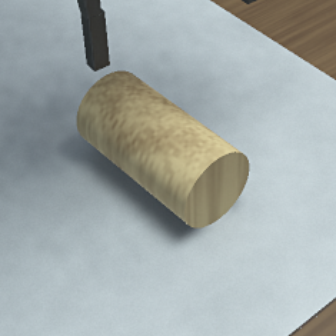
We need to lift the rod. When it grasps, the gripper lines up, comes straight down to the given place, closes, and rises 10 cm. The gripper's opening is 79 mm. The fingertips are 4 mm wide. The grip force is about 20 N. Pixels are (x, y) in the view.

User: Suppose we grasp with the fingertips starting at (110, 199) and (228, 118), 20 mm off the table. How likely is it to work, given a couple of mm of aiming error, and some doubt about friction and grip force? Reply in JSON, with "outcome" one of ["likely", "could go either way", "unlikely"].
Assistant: {"outcome": "likely"}
